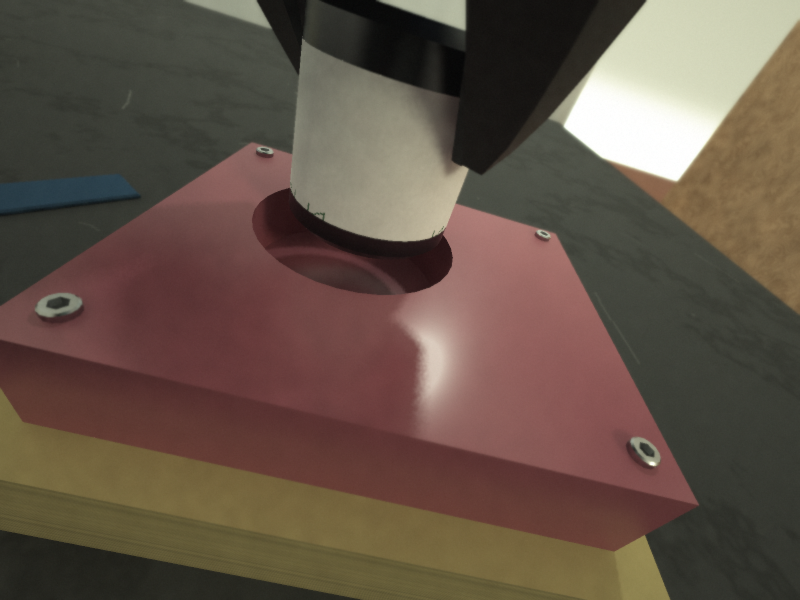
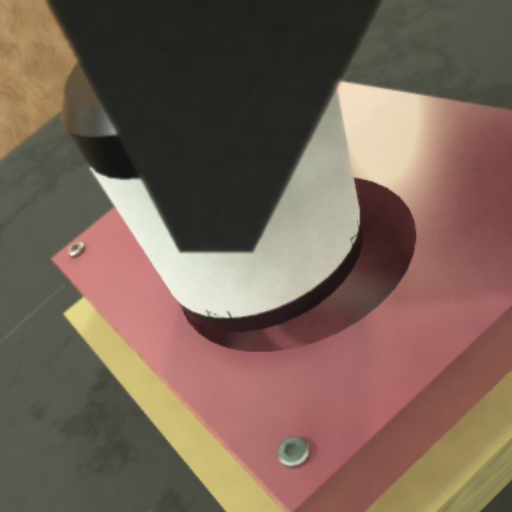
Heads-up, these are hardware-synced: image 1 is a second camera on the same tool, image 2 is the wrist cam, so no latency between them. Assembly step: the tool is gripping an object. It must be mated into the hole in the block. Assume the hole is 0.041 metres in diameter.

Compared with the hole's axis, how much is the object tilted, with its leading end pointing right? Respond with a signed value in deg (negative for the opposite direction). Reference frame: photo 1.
0
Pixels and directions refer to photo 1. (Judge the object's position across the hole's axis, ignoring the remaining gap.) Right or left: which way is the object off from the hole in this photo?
It's off to the right.
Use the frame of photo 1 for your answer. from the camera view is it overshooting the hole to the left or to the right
to the right
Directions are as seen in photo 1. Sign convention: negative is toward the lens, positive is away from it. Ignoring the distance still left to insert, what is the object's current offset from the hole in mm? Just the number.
3.7
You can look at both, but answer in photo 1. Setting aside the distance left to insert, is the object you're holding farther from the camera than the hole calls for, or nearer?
Farther
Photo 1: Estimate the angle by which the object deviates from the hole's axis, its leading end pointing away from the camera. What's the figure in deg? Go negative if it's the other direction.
0
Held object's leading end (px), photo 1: (366, 220)
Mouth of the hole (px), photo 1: (358, 230)
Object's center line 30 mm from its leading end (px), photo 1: (404, 59)
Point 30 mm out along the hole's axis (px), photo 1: (395, 65)
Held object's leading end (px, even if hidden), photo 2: (266, 264)
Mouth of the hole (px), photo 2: (287, 255)
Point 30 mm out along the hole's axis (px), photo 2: (223, 73)
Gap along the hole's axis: 0.7 mm
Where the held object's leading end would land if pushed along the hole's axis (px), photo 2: (268, 267)
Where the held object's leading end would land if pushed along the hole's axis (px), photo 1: (366, 223)
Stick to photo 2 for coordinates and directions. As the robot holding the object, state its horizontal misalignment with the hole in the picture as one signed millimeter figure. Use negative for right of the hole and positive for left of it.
+3.8 mm
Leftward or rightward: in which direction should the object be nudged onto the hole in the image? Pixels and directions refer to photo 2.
Rightward
